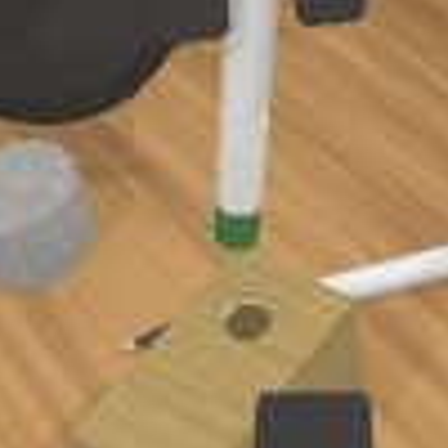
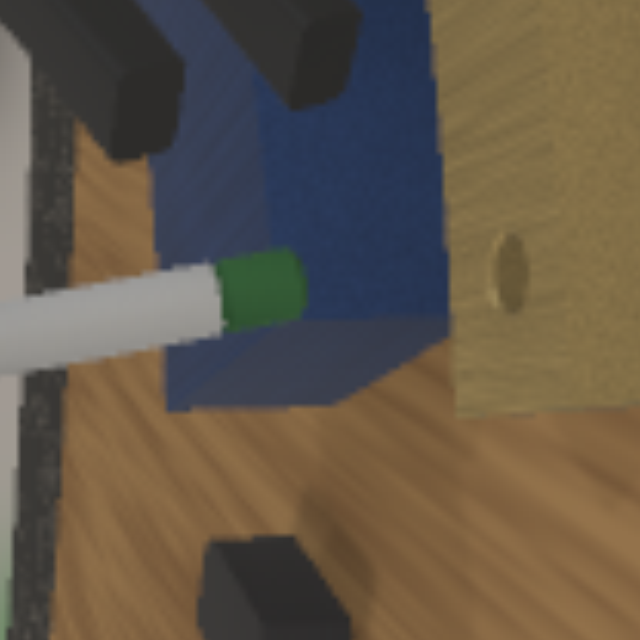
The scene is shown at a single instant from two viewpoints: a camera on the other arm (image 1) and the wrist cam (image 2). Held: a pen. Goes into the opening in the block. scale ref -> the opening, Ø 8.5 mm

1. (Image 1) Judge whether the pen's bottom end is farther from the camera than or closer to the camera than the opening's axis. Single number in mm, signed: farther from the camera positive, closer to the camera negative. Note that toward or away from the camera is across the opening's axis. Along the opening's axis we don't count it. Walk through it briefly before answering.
Image 1: leading end at (236, 240), opening at (247, 319)
Image 2: leading end at (300, 281), opening at (507, 274)
Let g be the gap along the axis, d the offset away from image 1's camera, and s the offset to the right in image 1
s ≈ 1.1 mm
In image 1 it looks 13.7 mm out along the axis: 0.62 g + 0.79 d = 13.7
In image 2 it looks 21.6 mm out along the axis: 0.89 g - 0.37 d + 0.28 s = 21.6
Solving: g = 23.5 mm, d = -1.1 mm
Final answer: -1.1
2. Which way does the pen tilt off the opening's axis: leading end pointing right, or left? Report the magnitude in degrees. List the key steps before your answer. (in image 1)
Leading end at (236, 240)
30 mm back along its center line: (245, 100)
If it were straight, that would be at (209, 111)
The difference has a component of 37.5 px right
At about 6.57 px/mm, that's 37.5 / 6.57 = 5.7 mm
Its rear end leans asin(5.7 / 30) = 11° that way, so its leading end points left
Final answer: Left, 11 degrees
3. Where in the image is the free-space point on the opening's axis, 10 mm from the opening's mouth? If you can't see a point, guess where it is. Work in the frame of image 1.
(239, 286)
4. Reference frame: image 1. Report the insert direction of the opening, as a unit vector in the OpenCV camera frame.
[0.08, 0.61, 0.79]
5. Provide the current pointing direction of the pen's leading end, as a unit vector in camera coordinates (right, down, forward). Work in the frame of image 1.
[-0.09, 0.67, 0.74]
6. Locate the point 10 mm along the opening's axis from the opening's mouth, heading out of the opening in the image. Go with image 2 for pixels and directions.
(424, 276)
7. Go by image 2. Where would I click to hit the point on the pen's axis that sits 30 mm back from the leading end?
(16, 336)
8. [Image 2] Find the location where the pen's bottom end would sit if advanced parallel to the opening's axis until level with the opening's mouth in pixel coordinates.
(501, 276)
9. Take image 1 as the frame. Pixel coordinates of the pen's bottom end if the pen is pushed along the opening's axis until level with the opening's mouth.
(253, 322)
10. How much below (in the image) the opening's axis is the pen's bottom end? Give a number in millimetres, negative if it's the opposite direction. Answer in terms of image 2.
0.2
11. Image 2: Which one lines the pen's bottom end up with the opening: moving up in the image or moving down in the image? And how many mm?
Up, 0.2 mm
